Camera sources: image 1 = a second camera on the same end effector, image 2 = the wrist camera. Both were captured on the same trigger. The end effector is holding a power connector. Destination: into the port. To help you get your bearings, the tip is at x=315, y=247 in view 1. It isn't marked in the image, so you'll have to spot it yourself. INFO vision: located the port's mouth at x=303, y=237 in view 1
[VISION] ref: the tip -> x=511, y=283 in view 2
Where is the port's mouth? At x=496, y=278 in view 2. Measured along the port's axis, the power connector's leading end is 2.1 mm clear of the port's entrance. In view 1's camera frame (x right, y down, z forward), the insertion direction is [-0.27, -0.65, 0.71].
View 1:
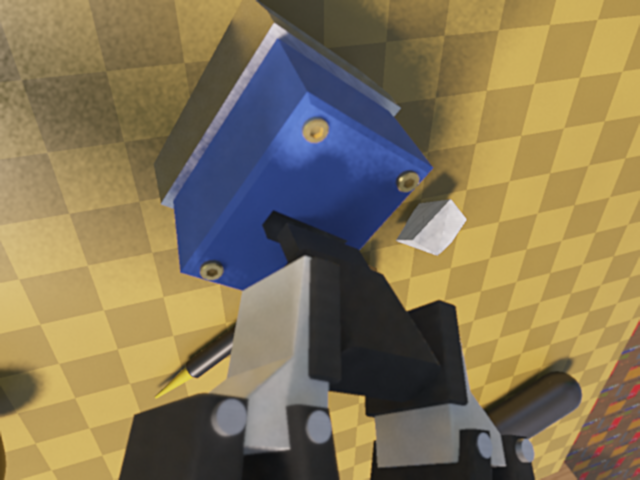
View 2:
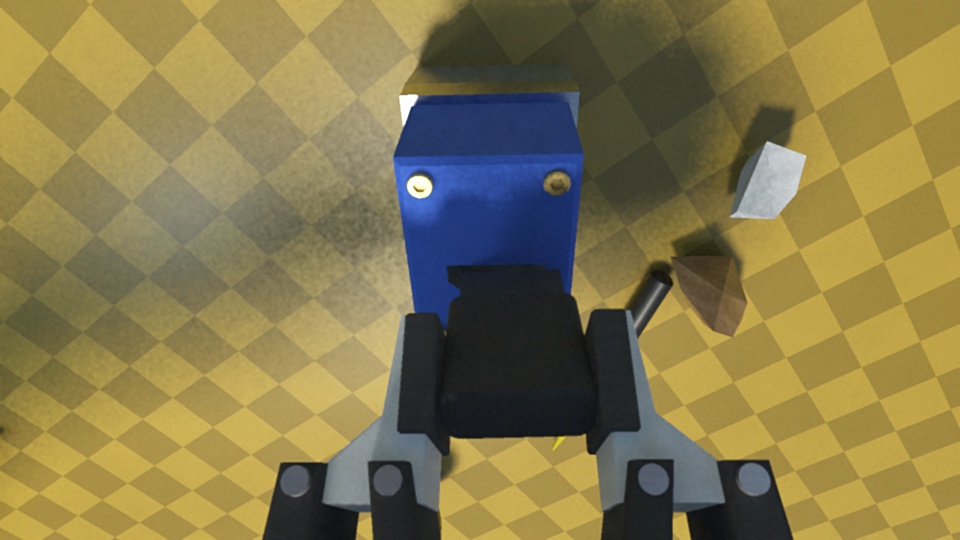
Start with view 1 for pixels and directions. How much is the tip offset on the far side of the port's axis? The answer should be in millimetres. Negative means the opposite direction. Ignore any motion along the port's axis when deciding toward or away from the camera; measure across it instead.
3

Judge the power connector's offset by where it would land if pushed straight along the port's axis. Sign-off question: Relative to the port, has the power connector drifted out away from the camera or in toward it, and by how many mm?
Out away from the camera, 3 mm

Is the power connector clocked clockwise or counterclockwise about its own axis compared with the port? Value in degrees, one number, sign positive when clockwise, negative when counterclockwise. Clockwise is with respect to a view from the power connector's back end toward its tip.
-2

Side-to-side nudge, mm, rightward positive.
-2 mm

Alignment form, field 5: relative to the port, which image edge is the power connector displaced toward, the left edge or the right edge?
Right edge

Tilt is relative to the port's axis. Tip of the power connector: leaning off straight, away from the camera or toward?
Away

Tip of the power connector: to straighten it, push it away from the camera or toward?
Toward
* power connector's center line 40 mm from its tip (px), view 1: x=380, y=372
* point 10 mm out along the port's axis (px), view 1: x=313, y=264
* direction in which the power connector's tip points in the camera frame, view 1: [-0.32, -0.60, 0.73]
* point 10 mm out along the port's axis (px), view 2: x=496, y=305
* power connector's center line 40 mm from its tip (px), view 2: x=518, y=410
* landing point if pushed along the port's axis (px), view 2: x=510, y=278
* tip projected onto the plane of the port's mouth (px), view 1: x=313, y=241
